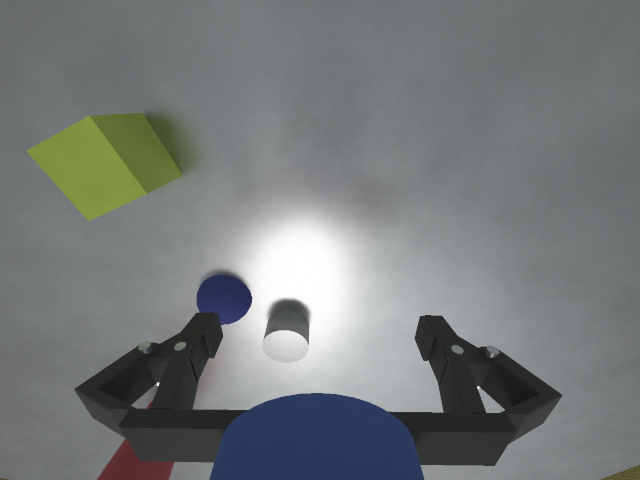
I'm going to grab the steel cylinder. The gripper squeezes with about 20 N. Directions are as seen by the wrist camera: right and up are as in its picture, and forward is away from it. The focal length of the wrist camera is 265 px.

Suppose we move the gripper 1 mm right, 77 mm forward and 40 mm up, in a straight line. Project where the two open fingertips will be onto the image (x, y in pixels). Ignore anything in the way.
(257, 245) and (382, 247)

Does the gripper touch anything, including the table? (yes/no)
yes
